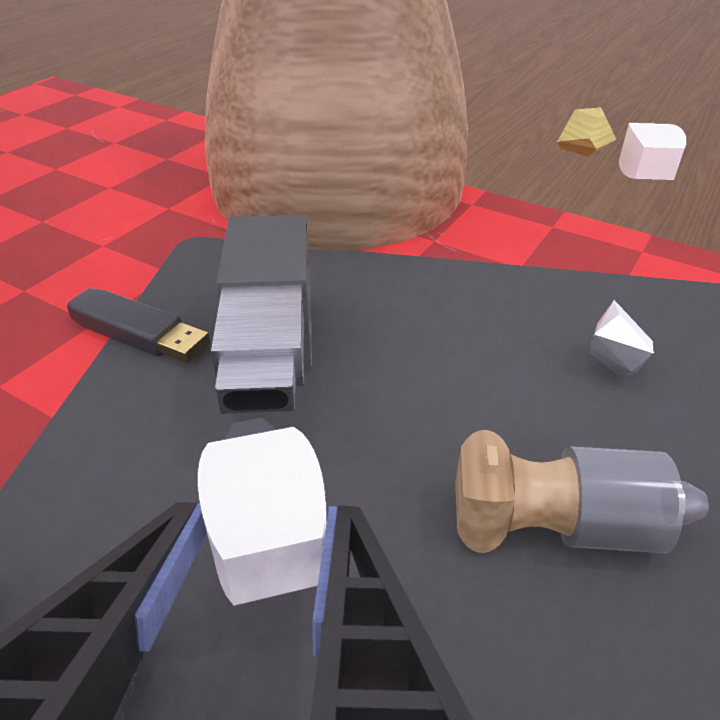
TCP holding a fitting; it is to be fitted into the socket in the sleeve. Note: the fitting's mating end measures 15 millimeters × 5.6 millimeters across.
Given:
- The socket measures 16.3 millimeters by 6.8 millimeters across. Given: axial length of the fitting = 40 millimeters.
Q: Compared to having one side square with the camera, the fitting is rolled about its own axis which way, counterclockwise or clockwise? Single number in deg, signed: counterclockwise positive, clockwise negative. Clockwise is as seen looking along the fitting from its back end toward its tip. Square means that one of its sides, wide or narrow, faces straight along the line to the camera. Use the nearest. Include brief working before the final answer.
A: Across its tip, its midline runs from (229, 428) to (267, 421)
Square to the camera, that would run from (229, 429) to (267, 421)
So it's rolled about 1° clockwise
Answer: -1
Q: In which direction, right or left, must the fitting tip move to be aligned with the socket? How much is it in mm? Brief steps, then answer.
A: Tip at (248, 425), socket at (255, 400)
Gap along the axis ≈ 11.2 mm
Pushed straight in, it lands at (251, 392)
Its miss has a component of 4.9 px left
Scale that way ≈ 4.11 px/mm
Offset = 4.9 / 4.11 = 1.2 mm
Answer: 1.2 mm right
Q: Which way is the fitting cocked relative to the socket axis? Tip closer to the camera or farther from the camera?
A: farther
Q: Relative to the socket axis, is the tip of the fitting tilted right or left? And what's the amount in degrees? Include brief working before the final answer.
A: Tip at (248, 425)
30 mm back along its center line: (268, 530)
If it were straight, that would be at (238, 535)
The difference has a component of 30.0 px right
At about 5.1 px/mm, that's 30.0 / 5.1 = 5.9 mm
Its back end leans asin(5.9 / 30) = 11° that way, so its tip points left
Answer: 11 degrees left
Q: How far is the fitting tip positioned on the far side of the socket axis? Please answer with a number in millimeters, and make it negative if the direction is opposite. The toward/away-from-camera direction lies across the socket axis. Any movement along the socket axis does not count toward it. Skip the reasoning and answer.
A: -2.7
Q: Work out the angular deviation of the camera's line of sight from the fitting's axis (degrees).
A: 45
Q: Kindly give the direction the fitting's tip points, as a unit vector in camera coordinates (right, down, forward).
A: [-0.26, -0.62, 0.74]
